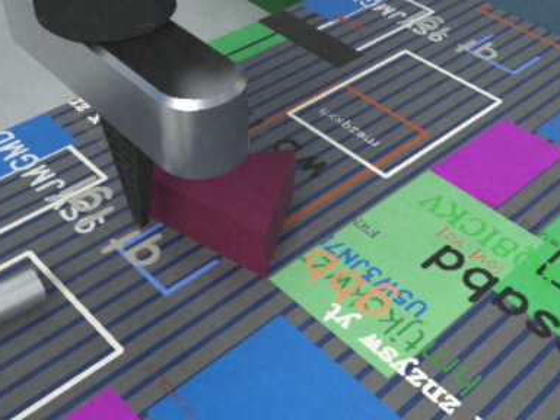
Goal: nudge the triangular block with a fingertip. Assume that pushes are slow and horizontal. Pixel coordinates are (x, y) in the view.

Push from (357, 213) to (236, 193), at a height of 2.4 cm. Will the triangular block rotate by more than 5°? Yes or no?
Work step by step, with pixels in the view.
In the view, it goes mostly left.
The center of mass is at (229, 202). Projected to the push's height, it's at (228, 192).
The push's line passes through the center of mass.
Pushing left, through the center of mass, slides it with almost no turn.
Answer: No
